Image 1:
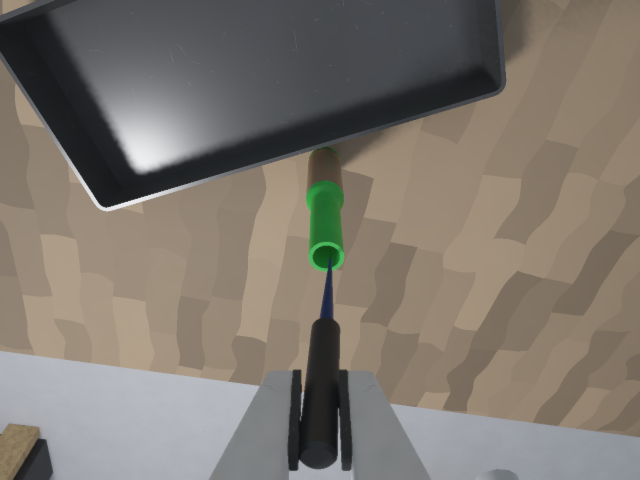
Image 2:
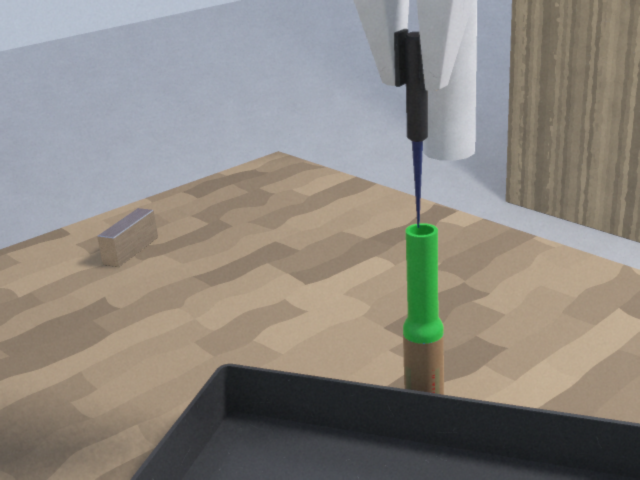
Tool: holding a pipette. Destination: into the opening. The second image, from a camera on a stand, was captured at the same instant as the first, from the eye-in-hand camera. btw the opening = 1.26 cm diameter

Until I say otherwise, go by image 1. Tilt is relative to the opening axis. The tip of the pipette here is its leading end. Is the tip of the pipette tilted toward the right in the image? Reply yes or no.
yes

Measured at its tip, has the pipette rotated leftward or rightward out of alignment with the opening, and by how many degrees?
Rightward, 3°

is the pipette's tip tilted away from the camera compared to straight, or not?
yes

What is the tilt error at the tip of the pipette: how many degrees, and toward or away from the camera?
5° away from the camera

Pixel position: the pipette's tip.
(330, 258)

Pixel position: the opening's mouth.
(326, 257)

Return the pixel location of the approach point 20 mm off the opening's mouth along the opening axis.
(327, 284)

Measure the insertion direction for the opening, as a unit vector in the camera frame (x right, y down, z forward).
[0.00, -0.52, 0.85]

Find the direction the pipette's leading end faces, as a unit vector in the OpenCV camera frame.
[0.06, -0.45, 0.89]

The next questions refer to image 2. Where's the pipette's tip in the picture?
(418, 227)

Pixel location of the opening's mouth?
(421, 230)

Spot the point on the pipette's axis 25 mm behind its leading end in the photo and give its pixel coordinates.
(417, 183)

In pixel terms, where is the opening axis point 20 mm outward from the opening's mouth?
(421, 193)

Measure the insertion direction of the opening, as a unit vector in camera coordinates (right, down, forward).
[0.07, 0.90, 0.44]

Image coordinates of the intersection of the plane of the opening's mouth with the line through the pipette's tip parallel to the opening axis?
(418, 229)

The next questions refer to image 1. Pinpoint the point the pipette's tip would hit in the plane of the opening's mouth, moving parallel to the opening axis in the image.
(330, 257)
